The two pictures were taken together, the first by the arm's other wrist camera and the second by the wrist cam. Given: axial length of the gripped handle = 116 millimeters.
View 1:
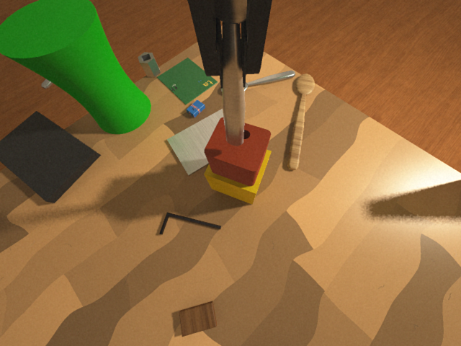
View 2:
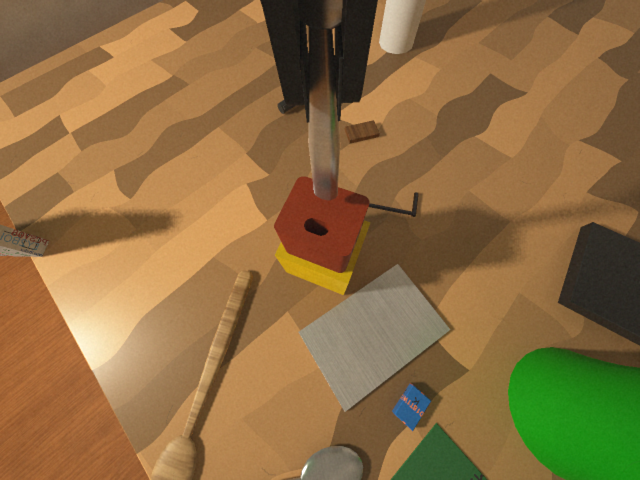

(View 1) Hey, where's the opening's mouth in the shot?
(241,133)
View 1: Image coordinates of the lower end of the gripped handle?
(234,143)
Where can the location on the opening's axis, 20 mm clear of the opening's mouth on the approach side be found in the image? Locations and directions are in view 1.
(241,116)
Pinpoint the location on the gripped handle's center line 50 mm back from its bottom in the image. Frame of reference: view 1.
(233,86)
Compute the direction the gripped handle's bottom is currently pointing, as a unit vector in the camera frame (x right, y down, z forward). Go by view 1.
[0.04, 0.36, 0.93]
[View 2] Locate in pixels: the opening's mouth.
(316,226)
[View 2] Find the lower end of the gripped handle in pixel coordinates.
(325,196)
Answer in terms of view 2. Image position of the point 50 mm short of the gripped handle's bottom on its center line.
(323,116)
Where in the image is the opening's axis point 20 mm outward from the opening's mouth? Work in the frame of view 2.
(314,209)
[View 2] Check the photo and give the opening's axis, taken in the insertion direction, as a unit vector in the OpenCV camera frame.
[0.03, 0.35, 0.94]
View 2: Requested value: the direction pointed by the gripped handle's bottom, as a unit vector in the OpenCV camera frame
[0.04, 0.36, 0.93]
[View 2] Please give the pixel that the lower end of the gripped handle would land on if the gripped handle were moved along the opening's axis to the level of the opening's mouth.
(326,204)
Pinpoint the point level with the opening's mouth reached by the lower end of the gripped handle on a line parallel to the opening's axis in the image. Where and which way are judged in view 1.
(235,148)
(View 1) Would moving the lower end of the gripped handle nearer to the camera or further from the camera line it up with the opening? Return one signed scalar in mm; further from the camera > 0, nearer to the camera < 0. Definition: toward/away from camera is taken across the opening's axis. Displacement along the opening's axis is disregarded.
13.4
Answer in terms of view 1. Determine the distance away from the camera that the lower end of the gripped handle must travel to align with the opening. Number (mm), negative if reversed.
13.4
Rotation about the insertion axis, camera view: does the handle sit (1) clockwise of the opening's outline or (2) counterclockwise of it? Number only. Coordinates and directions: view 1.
2
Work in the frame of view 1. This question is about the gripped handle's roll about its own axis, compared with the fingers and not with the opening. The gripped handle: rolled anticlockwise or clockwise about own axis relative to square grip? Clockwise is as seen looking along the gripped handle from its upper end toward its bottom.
clockwise
